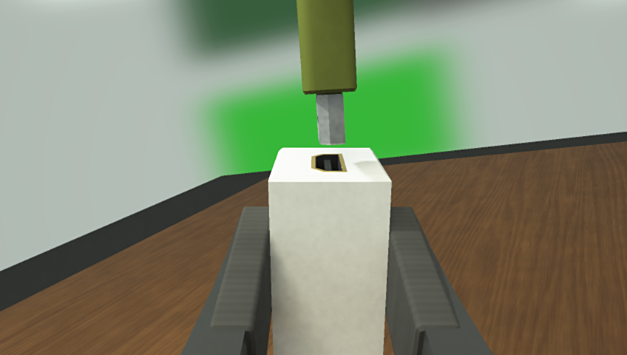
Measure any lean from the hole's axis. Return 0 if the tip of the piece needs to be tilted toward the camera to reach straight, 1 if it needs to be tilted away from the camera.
1
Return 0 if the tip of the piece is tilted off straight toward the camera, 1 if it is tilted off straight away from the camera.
0
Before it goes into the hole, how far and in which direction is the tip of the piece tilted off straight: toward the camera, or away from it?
4° toward the camera
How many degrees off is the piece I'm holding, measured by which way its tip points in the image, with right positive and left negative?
4°
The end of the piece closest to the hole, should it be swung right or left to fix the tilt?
It should be swung left.
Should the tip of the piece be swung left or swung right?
It should be swung left.
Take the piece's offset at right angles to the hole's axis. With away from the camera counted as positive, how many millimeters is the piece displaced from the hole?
-5.8 mm
